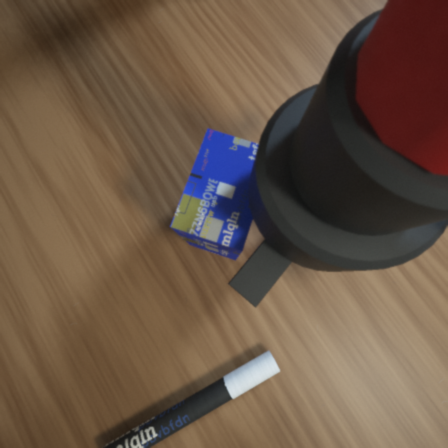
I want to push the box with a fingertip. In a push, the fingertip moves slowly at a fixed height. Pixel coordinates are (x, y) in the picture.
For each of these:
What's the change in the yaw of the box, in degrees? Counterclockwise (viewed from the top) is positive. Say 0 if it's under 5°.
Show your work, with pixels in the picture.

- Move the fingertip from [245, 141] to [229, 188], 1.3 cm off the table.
Center of mass: [224, 206]
Looking along the push, its line passes 0.3 cm right of the center of mass.
That leaves almost no lever to turn it.
Answer: 0
